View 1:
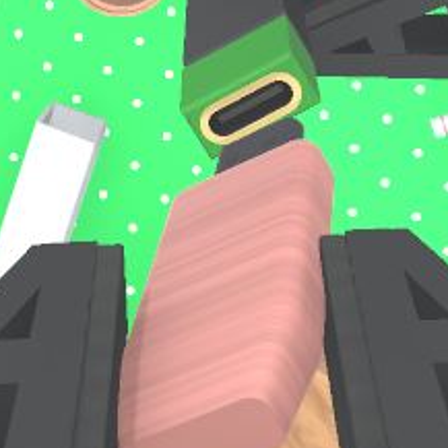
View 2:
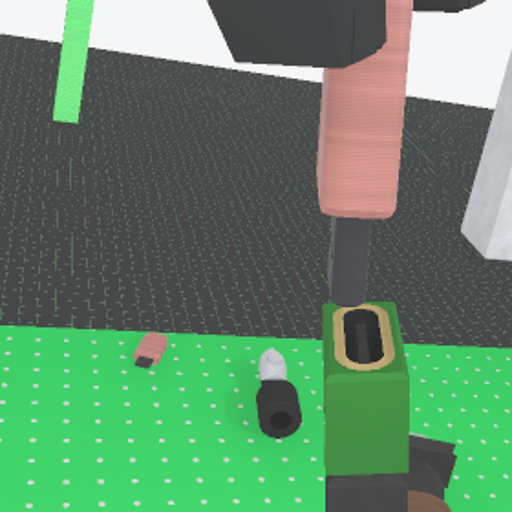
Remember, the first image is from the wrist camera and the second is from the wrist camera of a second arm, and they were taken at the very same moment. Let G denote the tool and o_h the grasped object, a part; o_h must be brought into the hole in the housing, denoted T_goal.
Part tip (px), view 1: x=262, y=141
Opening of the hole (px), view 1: x=250, y=108
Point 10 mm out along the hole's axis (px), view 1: x=254, y=172
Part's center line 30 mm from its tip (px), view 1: x=207, y=415
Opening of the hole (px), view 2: x=362, y=335
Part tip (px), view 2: x=345, y=289
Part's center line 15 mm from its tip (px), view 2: x=360, y=85
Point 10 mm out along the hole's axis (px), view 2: x=362, y=210
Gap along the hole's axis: 4 mm
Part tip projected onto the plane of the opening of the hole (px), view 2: x=345, y=337
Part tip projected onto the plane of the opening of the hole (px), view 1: x=260, y=117

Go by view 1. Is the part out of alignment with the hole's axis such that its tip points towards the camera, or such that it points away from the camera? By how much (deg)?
Away, 1°

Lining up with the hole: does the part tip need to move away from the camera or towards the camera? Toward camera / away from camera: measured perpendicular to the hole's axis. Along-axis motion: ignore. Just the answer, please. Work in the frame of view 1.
Towards

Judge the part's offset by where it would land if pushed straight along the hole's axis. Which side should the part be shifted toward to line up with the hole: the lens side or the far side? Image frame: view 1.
the lens side

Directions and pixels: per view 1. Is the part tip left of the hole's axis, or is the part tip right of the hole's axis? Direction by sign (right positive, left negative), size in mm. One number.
1

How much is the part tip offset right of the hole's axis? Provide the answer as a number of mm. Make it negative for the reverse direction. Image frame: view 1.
1

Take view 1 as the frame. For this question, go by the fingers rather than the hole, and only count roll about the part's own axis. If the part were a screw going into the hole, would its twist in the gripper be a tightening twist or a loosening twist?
It would be a loosening twist of 29 degrees.

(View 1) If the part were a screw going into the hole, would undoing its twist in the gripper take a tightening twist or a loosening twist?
It would take a tightening twist of 29 degrees.

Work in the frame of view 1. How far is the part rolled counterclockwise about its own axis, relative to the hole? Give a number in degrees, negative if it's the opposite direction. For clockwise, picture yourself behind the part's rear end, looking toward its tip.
0

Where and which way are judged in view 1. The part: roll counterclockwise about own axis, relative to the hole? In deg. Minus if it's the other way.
0

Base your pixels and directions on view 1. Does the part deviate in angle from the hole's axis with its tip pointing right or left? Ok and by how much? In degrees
Right, 9°

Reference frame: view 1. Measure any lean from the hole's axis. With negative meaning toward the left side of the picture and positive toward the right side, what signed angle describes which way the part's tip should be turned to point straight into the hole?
-9°

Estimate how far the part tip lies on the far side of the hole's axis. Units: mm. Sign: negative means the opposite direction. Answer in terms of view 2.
0
